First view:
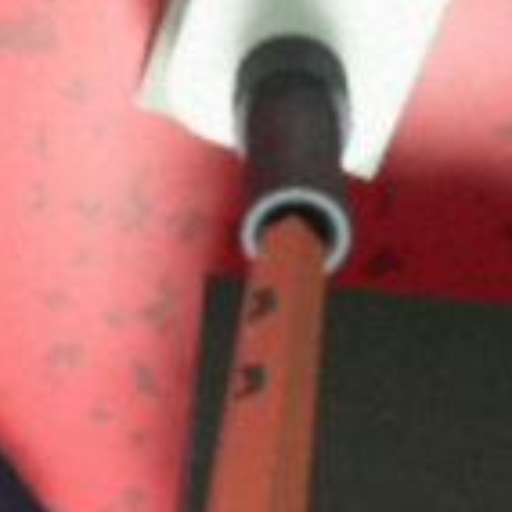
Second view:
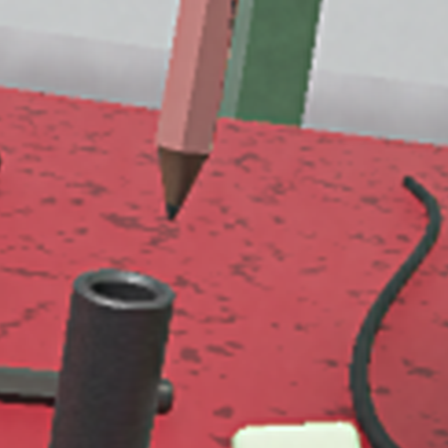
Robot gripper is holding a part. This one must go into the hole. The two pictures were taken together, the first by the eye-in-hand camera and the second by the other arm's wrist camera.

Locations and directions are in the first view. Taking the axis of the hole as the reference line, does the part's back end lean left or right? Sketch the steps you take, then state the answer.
Leading end at (294, 219)
50 mm back along its center line: (267, 420)
If it were straight, that would be at (302, 462)
The difference has a component of 33.4 px left
At about 10.34 px/mm, that's 33.4 / 10.34 = 3.2 mm
Its back end leans asin(3.2 / 50) = 4° that way, so its leading end points right
=> Left
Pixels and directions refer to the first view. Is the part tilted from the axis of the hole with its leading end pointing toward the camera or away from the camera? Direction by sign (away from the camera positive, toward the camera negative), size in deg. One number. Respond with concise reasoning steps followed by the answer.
Leading end at (294, 219)
50 mm back along its center line: (267, 420)
If it were straight, that would be at (302, 462)
The difference has a component of 41.2 px toward the camera
At about 8.41 px/mm, that's 41.2 / 8.41 = 4.9 mm
Its back end leans asin(4.9 / 50) = 6° that way, so its leading end points away from the camera
=> 6
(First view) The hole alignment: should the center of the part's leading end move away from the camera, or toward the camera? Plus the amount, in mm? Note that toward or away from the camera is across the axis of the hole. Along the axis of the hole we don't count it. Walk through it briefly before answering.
The first view: leading end at (294, 219), hole at (296, 236)
The second view: leading end at (170, 221), hole at (124, 286)
Let g be the gap along the axis, d the offset away from the first view's camera, and s the offset to the right in the first view
s ≈ -0.2 mm
In the first view it looks -2.2 mm out along the axis: 0.49 g + 0.87 d = -2.2
In the second view it looks 10.0 mm out along the axis: 0.94 g - 0.25 d - 0.24 s = 10.0
Solving: g = 8.6 mm, d = -7.4 mm
=> Away, 7.4 mm
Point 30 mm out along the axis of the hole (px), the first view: (300, 362)
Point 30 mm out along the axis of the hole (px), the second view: (156, 78)
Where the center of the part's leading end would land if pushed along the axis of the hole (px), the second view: (161, 278)
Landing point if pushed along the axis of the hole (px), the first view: (293, 187)
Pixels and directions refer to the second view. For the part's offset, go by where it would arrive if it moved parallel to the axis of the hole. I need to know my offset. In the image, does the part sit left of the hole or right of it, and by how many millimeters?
Right of it, 4.9 mm
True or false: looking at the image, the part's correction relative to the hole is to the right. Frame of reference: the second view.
False
